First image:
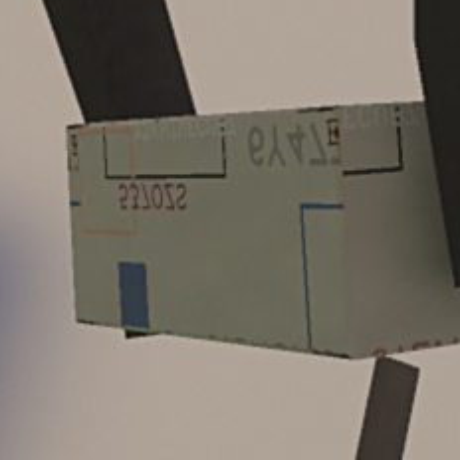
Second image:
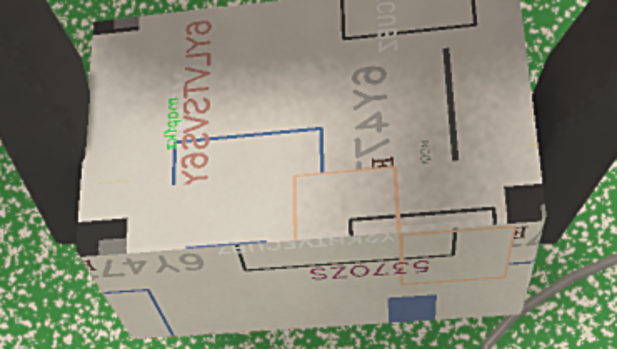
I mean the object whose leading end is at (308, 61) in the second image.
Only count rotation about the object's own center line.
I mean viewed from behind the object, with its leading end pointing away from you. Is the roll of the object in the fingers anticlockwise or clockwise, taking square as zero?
Anticlockwise

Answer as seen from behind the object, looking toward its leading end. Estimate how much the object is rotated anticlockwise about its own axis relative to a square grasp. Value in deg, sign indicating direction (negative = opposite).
8

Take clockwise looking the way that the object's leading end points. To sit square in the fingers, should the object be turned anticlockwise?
No

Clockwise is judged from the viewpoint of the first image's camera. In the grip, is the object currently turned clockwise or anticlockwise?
Clockwise

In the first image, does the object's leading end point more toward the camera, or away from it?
Toward
